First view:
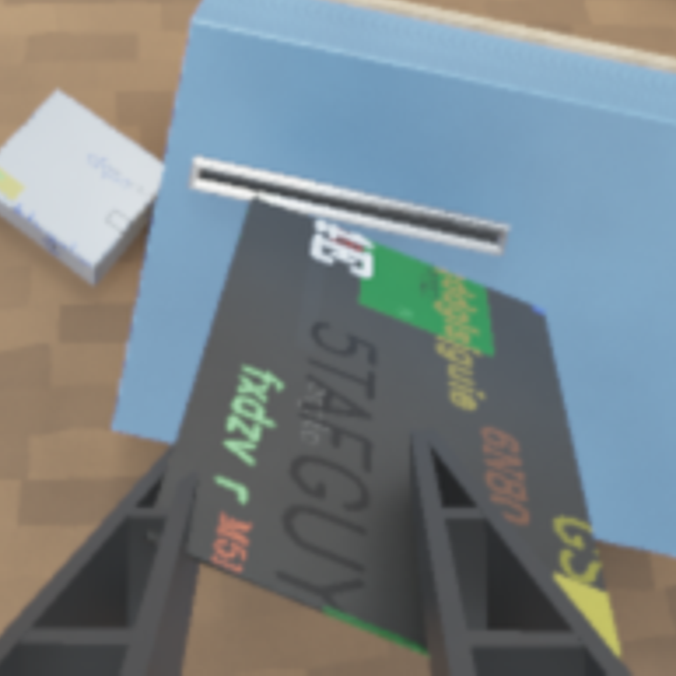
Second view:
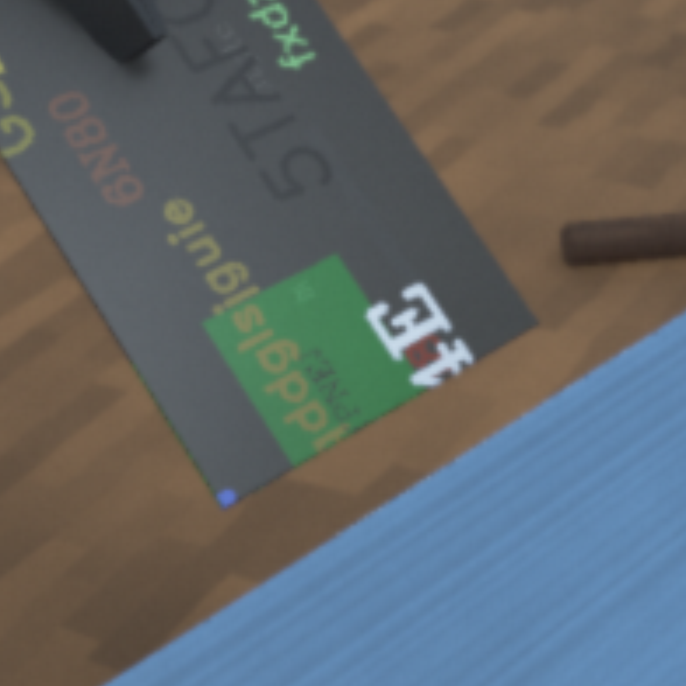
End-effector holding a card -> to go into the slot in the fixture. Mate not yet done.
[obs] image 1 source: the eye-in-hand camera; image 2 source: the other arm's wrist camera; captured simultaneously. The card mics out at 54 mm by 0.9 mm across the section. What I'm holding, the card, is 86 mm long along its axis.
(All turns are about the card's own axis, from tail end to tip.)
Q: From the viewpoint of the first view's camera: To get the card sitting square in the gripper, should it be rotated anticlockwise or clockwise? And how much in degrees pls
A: 21° anticlockwise
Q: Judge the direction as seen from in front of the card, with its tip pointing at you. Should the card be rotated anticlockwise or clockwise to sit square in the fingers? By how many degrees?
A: 21° clockwise
